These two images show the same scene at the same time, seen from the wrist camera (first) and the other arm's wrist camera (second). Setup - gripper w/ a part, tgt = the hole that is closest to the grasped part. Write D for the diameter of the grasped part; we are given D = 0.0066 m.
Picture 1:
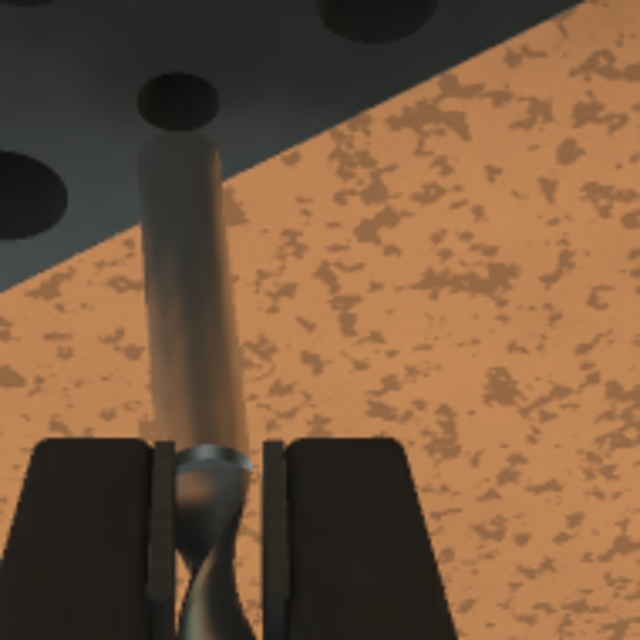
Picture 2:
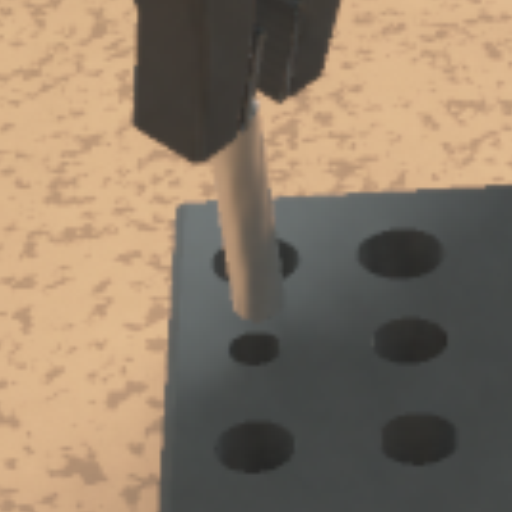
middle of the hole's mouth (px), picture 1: (178, 102)
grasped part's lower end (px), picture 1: (177, 154)
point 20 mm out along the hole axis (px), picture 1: (174, 294)
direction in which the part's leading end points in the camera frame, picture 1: [-0.09, -0.74, 0.67]
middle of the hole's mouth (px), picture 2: (255, 348)
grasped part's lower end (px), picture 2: (259, 307)
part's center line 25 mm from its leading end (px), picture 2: (236, 142)
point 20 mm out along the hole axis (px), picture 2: (244, 215)
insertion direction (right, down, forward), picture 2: [0.08, 0.85, 0.51]
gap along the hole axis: 6.9 mm
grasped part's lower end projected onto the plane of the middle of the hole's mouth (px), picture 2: (263, 352)
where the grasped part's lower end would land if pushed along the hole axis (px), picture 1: (178, 91)
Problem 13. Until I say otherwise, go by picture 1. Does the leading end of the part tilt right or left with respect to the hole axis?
left
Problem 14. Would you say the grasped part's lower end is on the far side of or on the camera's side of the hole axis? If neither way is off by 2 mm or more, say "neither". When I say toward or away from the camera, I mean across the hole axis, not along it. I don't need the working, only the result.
neither
